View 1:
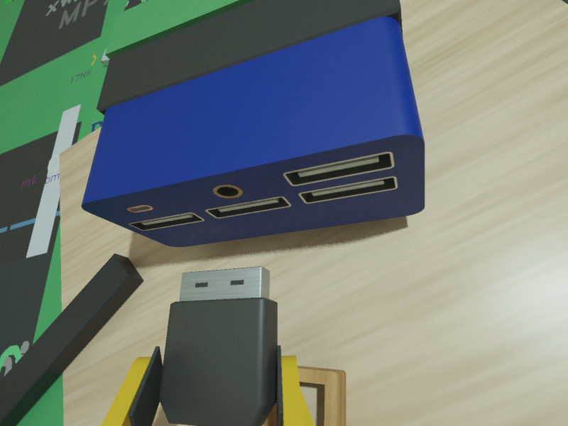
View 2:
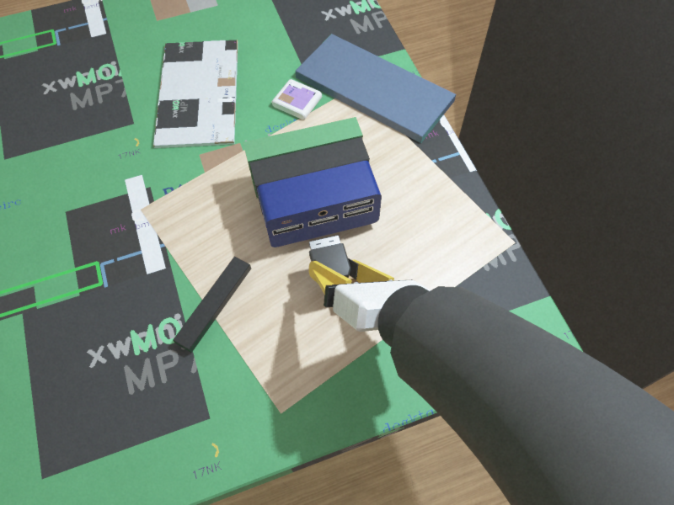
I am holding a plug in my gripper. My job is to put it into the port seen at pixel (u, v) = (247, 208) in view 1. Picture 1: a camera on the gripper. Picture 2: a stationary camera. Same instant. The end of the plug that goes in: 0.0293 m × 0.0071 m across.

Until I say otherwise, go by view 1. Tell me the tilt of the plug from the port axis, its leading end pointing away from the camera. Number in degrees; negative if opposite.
-1
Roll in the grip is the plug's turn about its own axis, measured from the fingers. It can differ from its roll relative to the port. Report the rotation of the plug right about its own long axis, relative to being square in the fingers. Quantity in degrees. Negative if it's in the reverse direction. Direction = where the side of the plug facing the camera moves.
-22
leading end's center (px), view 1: (225, 271)
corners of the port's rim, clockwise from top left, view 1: (206, 210), (282, 196), (289, 205), (217, 217)
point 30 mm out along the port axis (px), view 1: (244, 291)
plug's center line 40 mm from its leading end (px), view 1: (216, 409)
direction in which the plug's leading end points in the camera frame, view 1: [0.00, -0.93, 0.37]
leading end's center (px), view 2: (323, 240)
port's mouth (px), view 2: (323, 220)
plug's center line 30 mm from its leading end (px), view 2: (331, 267)
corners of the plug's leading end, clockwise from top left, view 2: (309, 241), (338, 235), (338, 238), (309, 245)
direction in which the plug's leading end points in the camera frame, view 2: [-0.25, -0.86, 0.44]
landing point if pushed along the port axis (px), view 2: (317, 220)
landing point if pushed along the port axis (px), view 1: (229, 207)
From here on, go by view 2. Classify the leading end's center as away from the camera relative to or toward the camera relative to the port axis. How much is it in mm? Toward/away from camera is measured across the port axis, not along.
toward, 3.7 mm
